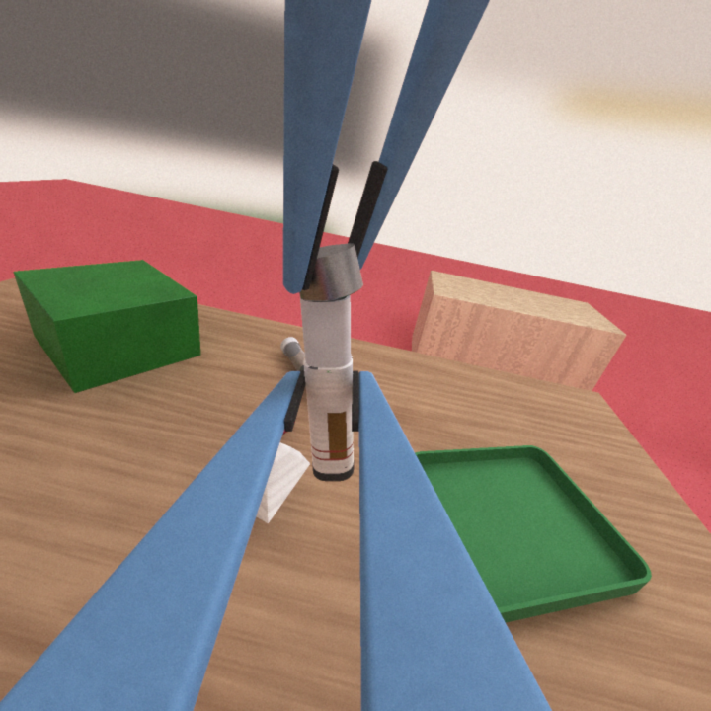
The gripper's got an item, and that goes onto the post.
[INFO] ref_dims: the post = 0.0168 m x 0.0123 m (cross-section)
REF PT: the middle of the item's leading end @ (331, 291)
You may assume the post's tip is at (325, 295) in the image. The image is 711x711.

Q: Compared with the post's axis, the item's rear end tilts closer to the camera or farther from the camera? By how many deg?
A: farther, 5°

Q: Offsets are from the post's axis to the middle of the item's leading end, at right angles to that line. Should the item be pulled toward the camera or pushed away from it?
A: pushed

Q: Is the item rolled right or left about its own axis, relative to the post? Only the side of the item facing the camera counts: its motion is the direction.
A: left

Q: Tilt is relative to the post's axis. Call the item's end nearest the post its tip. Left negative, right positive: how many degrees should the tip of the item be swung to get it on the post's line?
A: -12°

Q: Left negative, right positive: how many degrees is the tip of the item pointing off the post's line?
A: 12°
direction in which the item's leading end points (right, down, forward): [0.22, 0.87, 0.43]
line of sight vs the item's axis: 75°
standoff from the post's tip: 2.6 mm
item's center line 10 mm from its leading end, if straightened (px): (330, 260)
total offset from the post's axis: 4.3 mm
